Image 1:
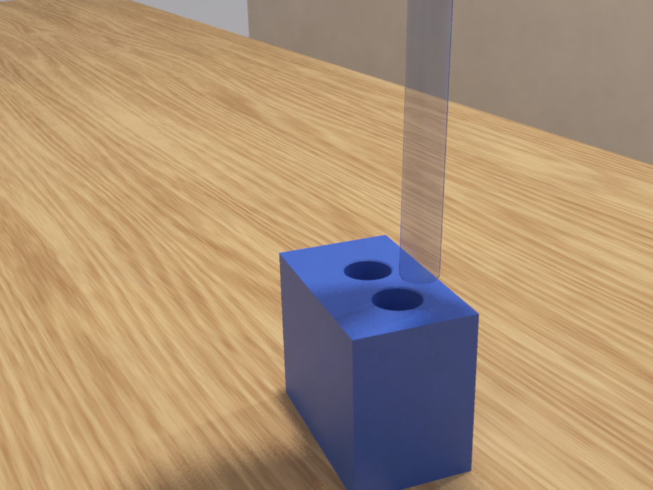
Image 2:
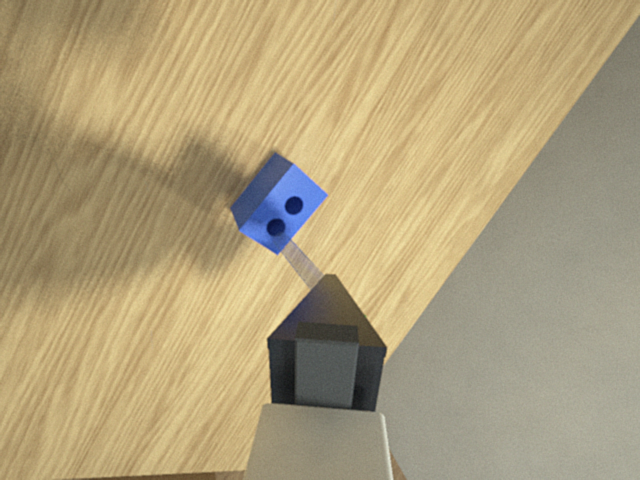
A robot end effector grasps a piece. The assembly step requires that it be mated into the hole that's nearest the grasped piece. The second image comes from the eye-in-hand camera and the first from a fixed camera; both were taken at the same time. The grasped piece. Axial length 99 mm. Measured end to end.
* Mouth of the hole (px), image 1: (397, 298)
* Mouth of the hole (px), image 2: (276, 227)
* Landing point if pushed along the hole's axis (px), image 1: (418, 300)
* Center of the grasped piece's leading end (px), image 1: (419, 277)
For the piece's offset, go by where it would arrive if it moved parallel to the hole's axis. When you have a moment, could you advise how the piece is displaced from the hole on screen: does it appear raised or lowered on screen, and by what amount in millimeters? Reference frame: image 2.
Lowered, 6 mm
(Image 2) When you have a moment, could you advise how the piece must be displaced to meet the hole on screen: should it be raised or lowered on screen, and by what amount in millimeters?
Raised, 6 mm
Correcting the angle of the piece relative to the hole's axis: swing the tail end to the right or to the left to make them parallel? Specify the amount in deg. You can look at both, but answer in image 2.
3° left
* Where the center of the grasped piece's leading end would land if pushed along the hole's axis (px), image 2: (277, 234)
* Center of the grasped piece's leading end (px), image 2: (280, 238)
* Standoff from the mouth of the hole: 7 mm
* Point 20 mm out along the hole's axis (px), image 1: (397, 230)
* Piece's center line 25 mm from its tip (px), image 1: (422, 186)
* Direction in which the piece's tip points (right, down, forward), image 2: [-0.44, -0.39, 0.81]
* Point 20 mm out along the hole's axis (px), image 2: (283, 238)
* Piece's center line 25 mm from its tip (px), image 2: (293, 253)
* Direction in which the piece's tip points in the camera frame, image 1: [0.00, 0.94, 0.34]
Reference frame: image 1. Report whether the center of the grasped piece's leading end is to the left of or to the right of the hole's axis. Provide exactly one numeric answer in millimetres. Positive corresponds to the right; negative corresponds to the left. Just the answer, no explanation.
6
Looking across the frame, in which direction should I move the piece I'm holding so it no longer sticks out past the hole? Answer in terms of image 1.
To the left.
